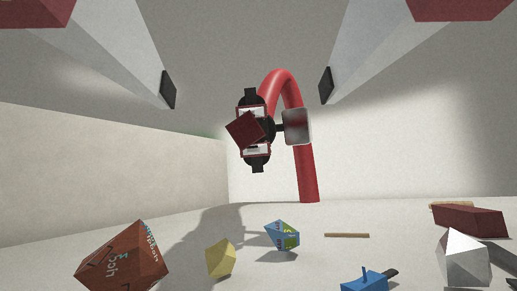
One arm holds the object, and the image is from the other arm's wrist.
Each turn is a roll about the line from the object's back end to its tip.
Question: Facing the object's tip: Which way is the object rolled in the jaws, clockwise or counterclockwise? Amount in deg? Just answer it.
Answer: 28 deg counterclockwise
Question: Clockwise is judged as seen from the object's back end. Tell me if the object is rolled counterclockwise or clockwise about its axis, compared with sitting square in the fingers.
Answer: Clockwise
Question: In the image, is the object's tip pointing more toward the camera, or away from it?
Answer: Toward
